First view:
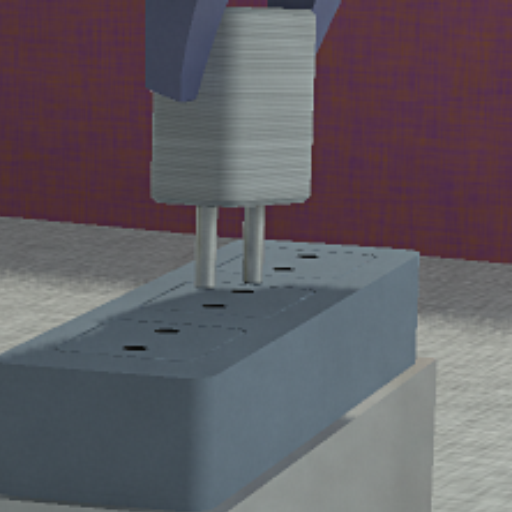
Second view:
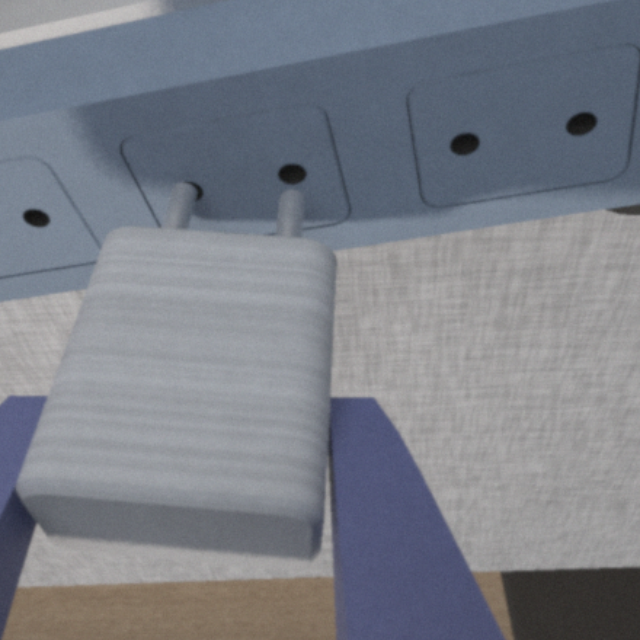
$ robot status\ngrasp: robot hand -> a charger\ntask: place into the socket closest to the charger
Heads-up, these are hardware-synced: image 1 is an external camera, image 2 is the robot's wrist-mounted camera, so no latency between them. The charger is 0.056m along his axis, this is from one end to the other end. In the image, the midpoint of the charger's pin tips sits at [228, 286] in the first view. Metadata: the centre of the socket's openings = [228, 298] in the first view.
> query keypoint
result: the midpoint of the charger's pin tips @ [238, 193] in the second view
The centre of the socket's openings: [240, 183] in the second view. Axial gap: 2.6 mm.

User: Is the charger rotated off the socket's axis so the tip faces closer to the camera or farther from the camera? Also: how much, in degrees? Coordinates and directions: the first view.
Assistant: Closer, 5 degrees

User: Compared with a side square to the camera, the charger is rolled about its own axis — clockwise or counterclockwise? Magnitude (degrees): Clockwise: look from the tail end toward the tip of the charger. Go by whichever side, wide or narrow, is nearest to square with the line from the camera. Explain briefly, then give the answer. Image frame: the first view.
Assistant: Across its tip, its midline runs from [220, 285] to [237, 286]
Square to the camera, that would run from [218, 285] to [238, 286]
So it's rolled about 31° clockwise
=> Clockwise, 31 degrees

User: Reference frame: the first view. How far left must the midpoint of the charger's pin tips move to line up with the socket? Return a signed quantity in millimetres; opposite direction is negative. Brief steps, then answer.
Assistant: Tip at [228, 286], socket at [228, 298]
Gap along the axis ≈ 2.6 mm
Pushed straight in, it lands at [228, 298]
Its miss has a component of 0.2 px right
Scale that way ≈ 4.84 px/mm
Offset = 0.2 / 4.84 = 0.0 mm
=> 0.0

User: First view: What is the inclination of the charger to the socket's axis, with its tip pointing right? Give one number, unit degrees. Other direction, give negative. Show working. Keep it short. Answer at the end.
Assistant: Tip at [228, 286]
50 mm back along its center line: [236, 39]
If it were straight, that would be at [233, 40]
The difference has a component of 2.4 px right
At about 4.93 px/mm, that's 2.4 / 4.93 = 0.5 mm
Its tail end leans asin(0.5 / 50) = 1° that way, so its tip points left
=> -1

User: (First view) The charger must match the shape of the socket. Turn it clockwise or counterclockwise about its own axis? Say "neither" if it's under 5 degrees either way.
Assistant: Counterclockwise
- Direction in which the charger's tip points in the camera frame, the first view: [-0.03, 0.98, 0.21]
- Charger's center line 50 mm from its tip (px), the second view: [182, 480]
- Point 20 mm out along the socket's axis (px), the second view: [232, 269]
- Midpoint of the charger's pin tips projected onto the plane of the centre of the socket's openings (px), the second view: [239, 183]
